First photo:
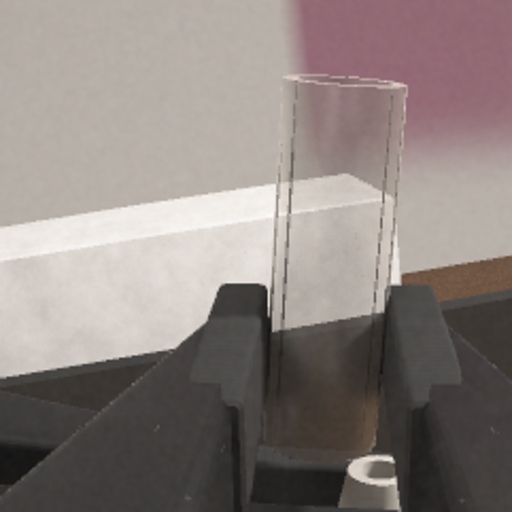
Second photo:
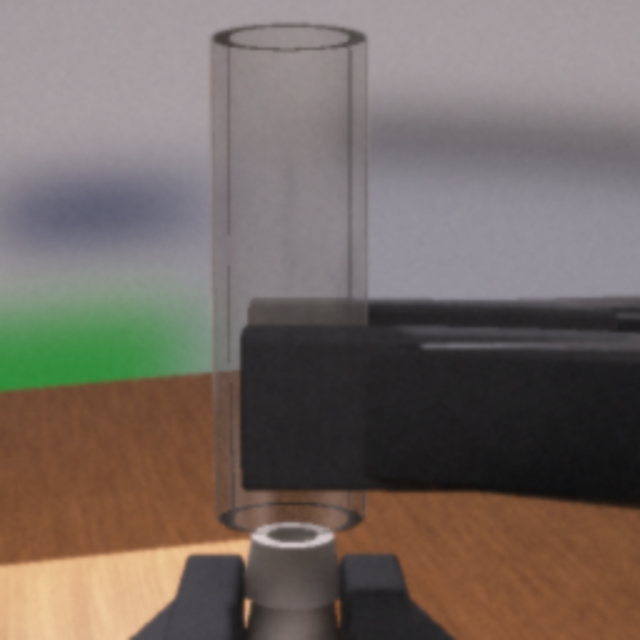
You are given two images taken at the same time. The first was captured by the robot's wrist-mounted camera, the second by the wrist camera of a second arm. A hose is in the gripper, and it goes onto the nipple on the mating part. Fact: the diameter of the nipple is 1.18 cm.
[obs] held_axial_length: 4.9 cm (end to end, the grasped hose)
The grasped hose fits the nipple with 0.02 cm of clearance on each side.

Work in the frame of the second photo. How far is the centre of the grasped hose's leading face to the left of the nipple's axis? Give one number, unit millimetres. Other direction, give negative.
0.2
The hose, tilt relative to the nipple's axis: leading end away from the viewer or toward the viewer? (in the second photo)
toward
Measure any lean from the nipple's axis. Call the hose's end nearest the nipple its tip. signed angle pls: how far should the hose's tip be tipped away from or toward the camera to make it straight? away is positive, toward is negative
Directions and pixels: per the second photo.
+3°
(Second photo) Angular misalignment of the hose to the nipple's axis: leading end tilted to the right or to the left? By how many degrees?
0 degrees
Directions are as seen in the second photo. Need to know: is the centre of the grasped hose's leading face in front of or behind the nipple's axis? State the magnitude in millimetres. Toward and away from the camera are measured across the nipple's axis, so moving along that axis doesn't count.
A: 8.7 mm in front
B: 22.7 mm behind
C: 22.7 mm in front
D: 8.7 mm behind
A
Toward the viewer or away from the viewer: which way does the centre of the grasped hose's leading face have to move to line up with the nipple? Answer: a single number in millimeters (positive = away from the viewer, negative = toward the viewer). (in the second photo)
8.7
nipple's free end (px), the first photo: (380, 469)
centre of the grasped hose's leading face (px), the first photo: (318, 439)
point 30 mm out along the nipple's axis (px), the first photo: (389, 263)
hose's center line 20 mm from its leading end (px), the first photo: (329, 301)
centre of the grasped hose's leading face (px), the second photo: (290, 518)
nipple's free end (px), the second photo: (292, 534)
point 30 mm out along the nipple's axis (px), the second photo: (293, 265)
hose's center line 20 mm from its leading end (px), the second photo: (289, 324)
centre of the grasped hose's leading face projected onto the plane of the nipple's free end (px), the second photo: (290, 559)
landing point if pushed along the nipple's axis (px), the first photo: (318, 468)
